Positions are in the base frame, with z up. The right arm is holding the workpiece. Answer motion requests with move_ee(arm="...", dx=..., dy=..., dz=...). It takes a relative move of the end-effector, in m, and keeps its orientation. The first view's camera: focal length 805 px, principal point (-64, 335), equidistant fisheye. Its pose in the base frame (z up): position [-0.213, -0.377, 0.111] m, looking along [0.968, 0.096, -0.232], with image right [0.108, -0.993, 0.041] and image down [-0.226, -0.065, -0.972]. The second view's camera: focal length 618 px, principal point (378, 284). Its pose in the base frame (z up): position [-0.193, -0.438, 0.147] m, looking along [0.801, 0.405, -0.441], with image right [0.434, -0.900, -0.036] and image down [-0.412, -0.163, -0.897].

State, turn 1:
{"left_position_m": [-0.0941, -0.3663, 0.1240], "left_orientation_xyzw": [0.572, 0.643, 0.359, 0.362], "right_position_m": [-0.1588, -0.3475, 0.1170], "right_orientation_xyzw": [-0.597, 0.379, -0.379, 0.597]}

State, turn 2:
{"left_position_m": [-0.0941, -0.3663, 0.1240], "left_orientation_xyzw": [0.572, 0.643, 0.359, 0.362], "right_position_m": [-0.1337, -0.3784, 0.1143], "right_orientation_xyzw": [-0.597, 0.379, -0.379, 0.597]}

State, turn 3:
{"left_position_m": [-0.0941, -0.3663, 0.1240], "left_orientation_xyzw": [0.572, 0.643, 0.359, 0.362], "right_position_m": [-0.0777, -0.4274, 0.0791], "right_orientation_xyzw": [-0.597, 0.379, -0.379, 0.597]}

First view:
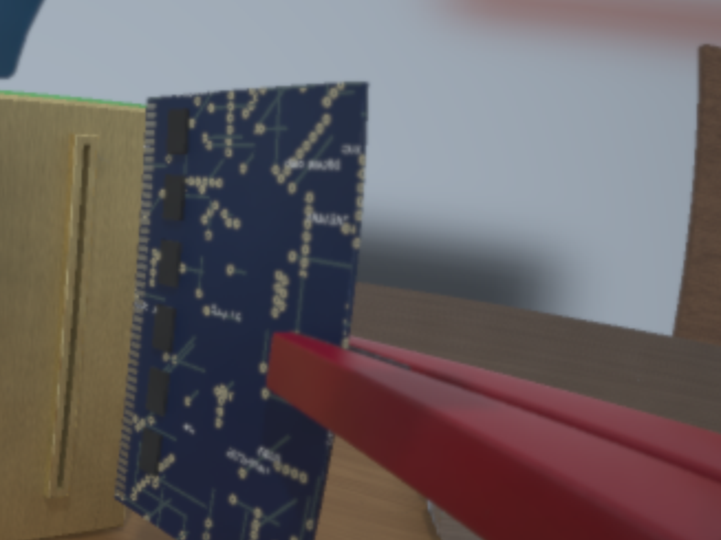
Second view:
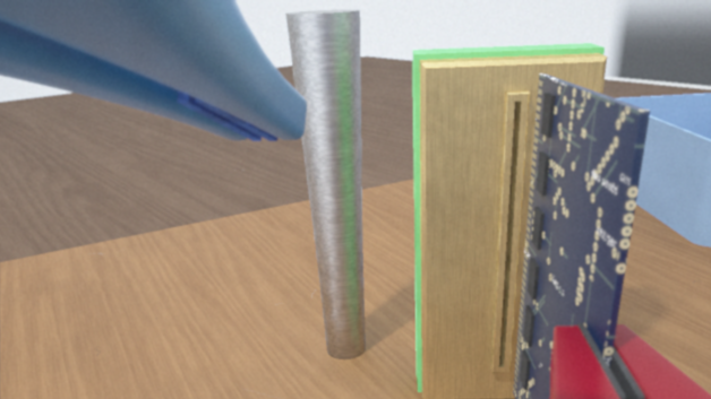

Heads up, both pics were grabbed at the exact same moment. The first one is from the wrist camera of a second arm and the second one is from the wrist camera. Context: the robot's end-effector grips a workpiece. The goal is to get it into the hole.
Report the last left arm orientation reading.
[0.572, 0.643, 0.359, 0.362]

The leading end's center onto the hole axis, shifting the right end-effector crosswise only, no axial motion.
move_ee(arm="right", dx=0.0003, dy=-0.0006, dz=-0.0114)
